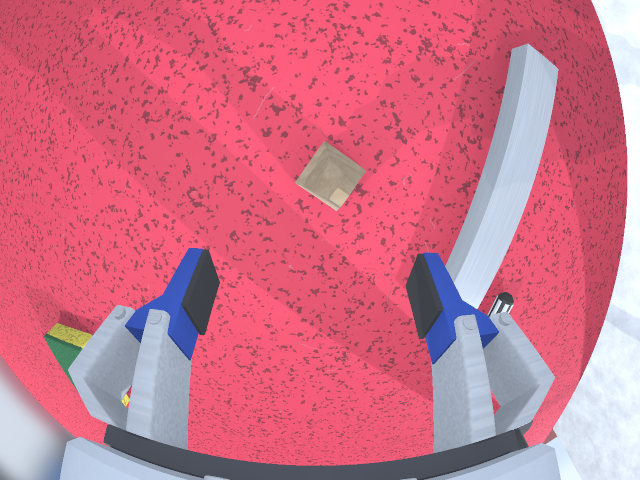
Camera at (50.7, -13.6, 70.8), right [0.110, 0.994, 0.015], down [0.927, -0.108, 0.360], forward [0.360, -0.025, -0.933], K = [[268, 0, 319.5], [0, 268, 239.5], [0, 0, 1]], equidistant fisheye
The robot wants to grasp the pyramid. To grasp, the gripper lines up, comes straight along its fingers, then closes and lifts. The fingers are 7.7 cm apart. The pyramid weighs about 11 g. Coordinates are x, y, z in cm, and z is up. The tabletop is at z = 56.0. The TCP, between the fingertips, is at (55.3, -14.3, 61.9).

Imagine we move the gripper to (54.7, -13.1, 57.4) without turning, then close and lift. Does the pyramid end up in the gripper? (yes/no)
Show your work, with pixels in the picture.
Open fingertips: (261, 215) and (405, 219)
Their height above the table: 1.4 cm
Way in: clear.
The fingers overlap it by 0.7 cm from their tips.
They meet a corner or a slope.
That's too steep for friction to hold.
Answer: no
